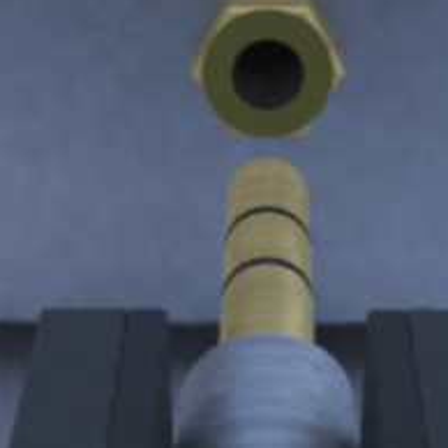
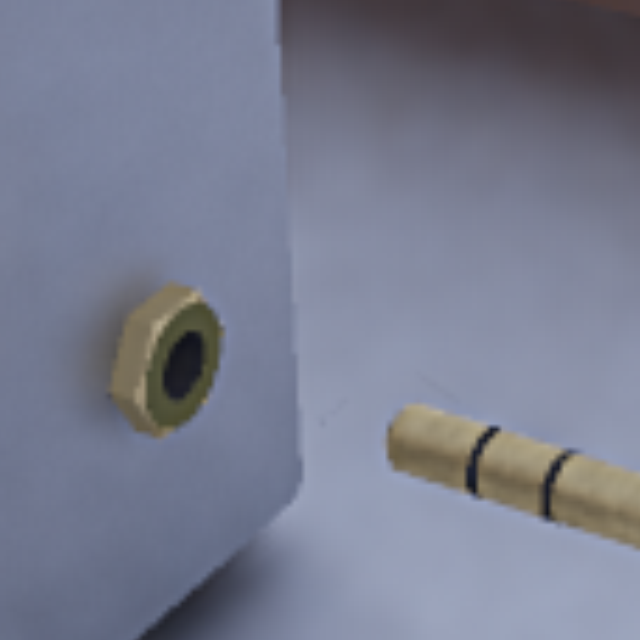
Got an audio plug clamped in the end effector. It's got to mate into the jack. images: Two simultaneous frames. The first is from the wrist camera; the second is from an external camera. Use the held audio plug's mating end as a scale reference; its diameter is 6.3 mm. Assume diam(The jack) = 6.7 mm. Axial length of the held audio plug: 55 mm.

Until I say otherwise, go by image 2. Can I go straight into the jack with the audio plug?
Yes. It's lined up and straight, so slide it straight in.
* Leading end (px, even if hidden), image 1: (267, 190)
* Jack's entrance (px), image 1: (267, 75)
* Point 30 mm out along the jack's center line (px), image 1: (265, 232)
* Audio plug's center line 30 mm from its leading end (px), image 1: (266, 408)
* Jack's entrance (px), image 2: (183, 366)
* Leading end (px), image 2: (398, 434)
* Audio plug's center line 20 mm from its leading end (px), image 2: (594, 496)
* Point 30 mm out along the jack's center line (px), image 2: (465, 456)
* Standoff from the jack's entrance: 23.0 mm
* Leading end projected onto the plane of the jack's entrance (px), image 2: (184, 366)
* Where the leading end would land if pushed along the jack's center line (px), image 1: (268, 75)
